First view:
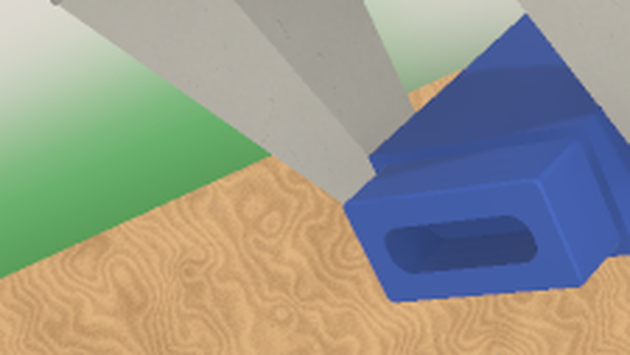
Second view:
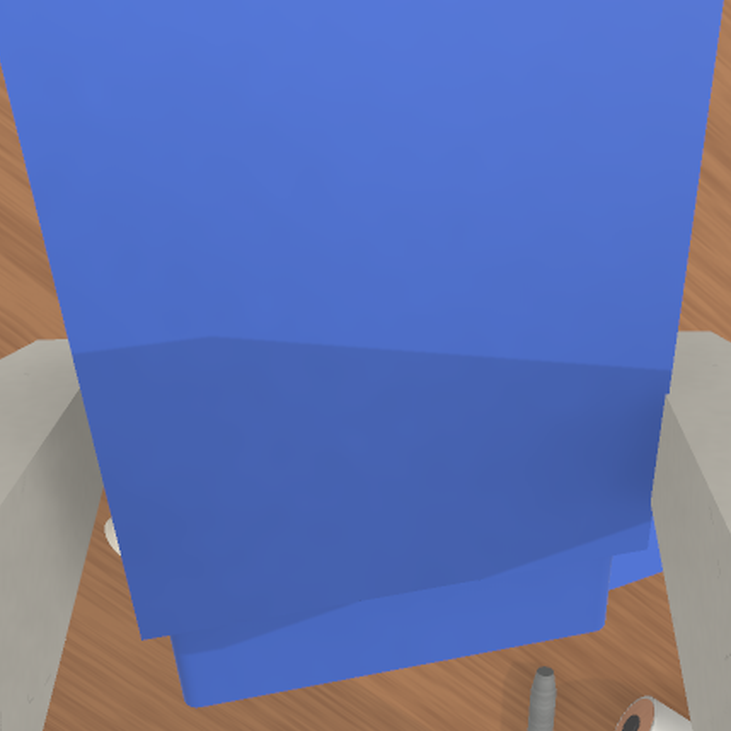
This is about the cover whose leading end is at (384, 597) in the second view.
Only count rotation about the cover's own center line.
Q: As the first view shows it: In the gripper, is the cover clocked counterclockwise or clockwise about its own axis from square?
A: Clockwise

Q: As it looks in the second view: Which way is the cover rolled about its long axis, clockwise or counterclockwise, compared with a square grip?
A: Counterclockwise

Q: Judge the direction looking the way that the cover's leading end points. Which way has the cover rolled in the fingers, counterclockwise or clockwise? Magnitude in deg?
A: Counterclockwise, 12.4°
